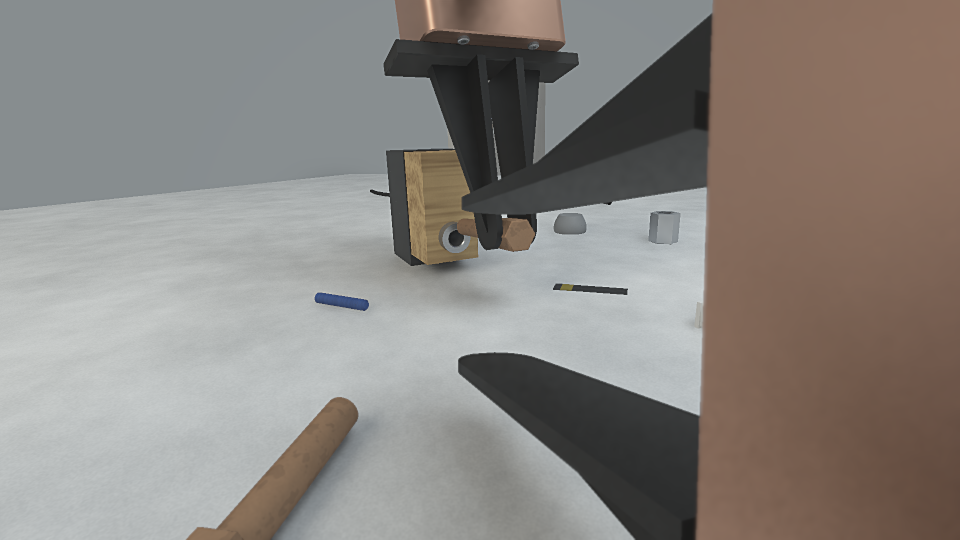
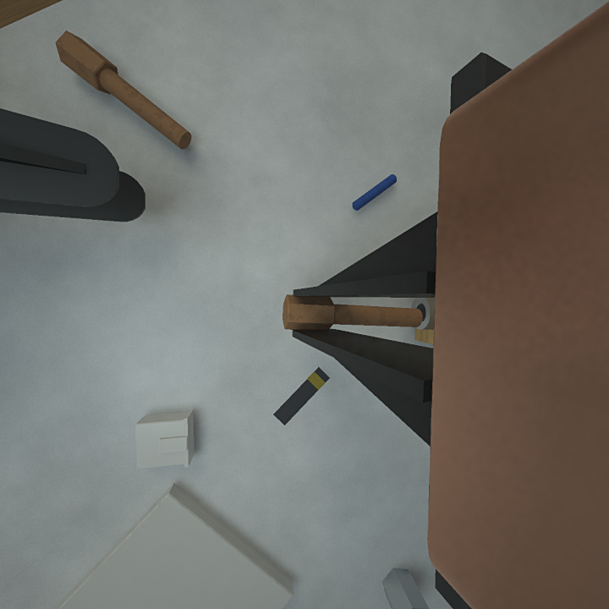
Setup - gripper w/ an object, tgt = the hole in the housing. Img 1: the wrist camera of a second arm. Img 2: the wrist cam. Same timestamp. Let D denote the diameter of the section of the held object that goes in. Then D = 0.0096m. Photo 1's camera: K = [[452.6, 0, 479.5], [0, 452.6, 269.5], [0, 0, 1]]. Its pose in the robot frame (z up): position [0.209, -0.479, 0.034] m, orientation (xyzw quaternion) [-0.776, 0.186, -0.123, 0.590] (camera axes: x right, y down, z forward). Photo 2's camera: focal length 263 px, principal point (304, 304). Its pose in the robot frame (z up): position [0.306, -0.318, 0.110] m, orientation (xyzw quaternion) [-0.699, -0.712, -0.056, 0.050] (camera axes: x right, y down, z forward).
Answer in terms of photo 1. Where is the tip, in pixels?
(464, 226)

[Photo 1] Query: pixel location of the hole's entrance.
(456, 238)

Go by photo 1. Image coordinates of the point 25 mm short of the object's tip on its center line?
(481, 229)

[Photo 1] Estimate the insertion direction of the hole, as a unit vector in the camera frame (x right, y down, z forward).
[-0.43, -0.23, 0.87]

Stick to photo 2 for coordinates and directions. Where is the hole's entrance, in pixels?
(419, 312)

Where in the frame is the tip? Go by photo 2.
(416, 317)

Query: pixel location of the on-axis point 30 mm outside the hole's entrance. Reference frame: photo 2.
(367, 312)

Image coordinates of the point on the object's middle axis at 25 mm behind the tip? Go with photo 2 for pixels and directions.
(371, 315)

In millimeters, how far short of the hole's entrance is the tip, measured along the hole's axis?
7.0 mm

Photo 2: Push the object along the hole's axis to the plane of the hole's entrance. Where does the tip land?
(428, 318)

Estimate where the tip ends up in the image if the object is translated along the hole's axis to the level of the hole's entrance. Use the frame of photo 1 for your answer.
(459, 224)

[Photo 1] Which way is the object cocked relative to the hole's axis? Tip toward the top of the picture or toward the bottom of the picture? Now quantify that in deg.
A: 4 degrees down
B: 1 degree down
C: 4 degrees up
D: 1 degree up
A

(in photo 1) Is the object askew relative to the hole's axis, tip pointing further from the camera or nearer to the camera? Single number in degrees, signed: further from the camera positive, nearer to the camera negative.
+4

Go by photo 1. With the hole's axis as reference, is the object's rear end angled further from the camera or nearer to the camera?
nearer

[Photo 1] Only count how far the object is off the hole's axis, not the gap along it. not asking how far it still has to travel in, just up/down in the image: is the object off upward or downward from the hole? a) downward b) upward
b

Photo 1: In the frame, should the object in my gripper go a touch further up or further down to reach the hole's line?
down

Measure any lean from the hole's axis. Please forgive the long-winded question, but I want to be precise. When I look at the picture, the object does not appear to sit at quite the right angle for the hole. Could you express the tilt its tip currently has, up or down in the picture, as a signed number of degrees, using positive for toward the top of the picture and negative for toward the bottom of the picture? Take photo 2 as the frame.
-2°

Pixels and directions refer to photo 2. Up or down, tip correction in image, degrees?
Up 2°
